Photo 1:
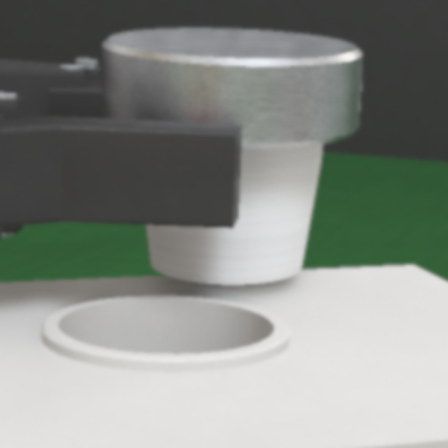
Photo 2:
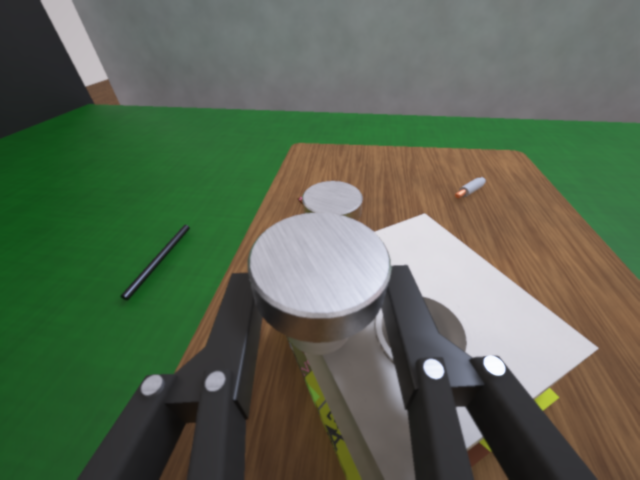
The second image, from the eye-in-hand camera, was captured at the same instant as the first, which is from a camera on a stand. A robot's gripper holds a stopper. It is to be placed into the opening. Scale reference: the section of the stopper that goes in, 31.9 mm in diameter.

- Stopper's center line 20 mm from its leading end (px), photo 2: [319, 292]
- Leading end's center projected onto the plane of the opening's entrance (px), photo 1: [226, 268]
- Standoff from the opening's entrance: 0.8 mm
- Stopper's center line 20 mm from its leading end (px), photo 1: [230, 153]
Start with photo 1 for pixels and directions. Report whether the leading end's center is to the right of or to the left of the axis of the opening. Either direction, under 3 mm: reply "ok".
Right
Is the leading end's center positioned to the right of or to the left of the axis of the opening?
Right
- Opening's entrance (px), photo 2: [422, 329]
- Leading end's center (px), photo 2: [318, 322]
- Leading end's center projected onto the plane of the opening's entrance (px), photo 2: [318, 323]
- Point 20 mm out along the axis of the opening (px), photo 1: [171, 194]
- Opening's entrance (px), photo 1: [167, 324]
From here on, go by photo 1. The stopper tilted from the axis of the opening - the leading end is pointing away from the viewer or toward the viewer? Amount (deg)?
3° away
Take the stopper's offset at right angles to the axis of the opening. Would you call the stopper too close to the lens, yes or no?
No
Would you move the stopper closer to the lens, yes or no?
Yes
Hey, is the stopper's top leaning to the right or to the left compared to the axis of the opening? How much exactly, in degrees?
0°
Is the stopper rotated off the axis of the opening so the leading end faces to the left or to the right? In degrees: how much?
0°
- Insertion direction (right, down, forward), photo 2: [0.02, 0.76, 0.65]
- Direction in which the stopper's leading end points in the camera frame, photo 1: [-0.04, 0.98, 0.20]
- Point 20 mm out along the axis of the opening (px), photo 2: [434, 298]
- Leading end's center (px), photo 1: [226, 263]
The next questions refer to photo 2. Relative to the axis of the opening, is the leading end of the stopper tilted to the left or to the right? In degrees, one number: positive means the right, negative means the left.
-3
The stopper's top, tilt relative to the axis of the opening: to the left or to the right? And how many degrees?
3° right
